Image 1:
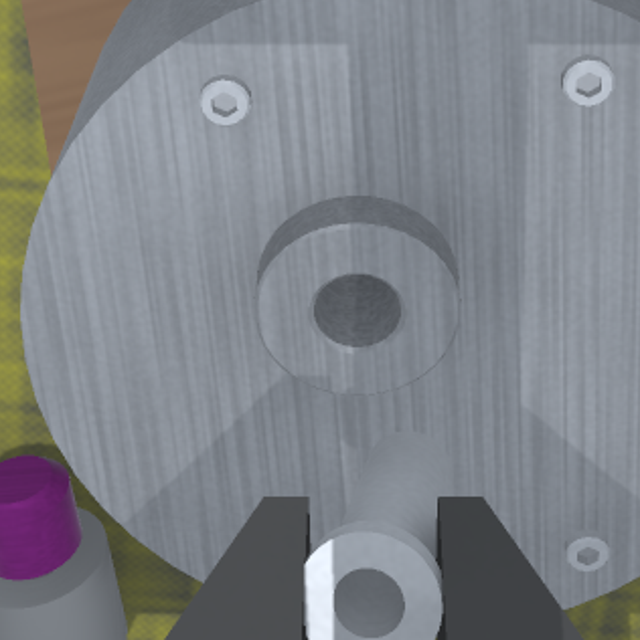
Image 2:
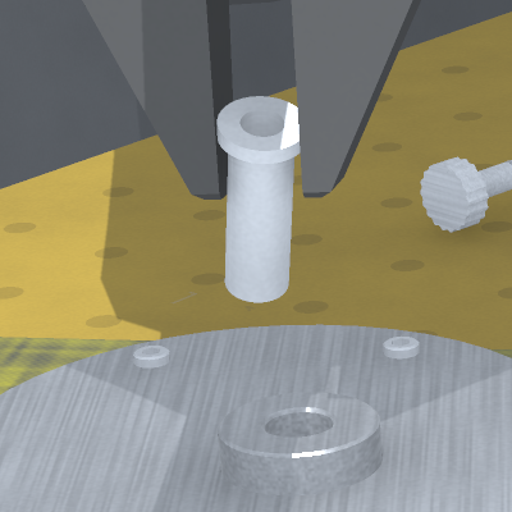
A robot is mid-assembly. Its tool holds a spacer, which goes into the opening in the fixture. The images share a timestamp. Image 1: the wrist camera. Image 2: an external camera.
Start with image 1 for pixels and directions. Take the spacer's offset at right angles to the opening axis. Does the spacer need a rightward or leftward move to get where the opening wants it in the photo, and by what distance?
Leftward, 4.8 mm
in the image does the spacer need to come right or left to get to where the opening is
left
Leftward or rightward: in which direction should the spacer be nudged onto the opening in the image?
Leftward
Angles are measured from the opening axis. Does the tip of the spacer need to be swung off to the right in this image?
No.
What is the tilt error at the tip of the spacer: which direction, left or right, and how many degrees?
Right, 8°
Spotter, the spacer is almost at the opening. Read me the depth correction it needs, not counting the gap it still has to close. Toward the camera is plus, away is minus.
+5.6 mm
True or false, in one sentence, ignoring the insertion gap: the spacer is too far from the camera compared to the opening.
True, it is too far from the camera.
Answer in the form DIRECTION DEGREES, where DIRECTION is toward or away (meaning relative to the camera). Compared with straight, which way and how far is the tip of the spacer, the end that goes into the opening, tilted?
away 19
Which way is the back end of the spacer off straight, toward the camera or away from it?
Toward the camera, by 19°.
